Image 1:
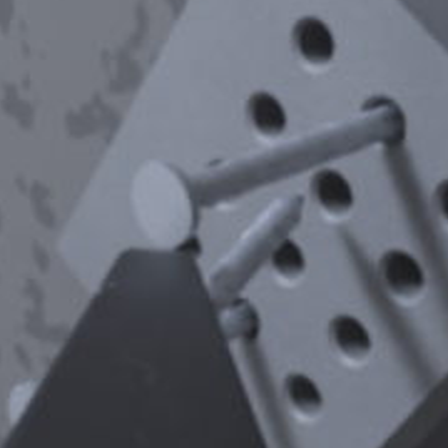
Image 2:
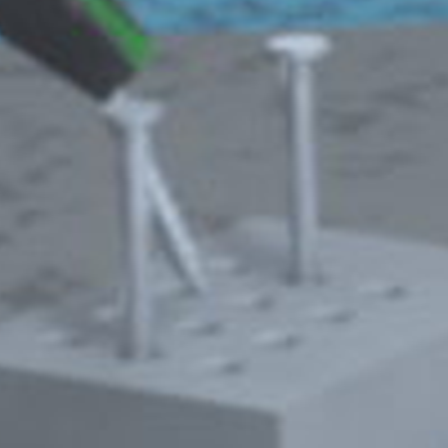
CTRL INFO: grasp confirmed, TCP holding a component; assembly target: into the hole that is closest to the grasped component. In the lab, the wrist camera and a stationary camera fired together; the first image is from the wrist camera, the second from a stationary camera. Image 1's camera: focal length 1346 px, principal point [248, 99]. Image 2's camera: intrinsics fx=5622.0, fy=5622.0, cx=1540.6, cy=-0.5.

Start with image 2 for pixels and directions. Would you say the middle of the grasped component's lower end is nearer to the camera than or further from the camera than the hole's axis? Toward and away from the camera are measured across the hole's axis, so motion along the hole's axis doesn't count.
Nearer

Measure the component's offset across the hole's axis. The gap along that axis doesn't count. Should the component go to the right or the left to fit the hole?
It should go to the left.

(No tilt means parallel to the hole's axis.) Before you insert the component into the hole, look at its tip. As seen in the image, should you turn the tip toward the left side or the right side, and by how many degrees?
The left side, 21 degrees

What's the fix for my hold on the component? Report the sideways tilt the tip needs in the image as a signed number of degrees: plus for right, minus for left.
-21°

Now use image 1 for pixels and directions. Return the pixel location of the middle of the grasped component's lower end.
[301, 195]

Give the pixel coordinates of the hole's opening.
[331, 195]

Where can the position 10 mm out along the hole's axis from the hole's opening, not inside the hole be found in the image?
[262, 223]

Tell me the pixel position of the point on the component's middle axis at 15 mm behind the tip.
[244, 260]

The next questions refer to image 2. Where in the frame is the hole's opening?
[196, 327]

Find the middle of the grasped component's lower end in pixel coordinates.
[203, 300]

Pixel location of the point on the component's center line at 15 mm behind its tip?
[149, 182]

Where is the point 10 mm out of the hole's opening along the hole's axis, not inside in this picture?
[193, 243]

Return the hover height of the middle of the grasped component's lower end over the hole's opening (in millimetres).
3.4 mm

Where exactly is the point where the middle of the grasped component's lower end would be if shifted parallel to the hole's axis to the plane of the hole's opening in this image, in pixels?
[204, 329]

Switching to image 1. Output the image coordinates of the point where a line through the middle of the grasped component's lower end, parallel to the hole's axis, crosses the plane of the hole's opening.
[324, 186]
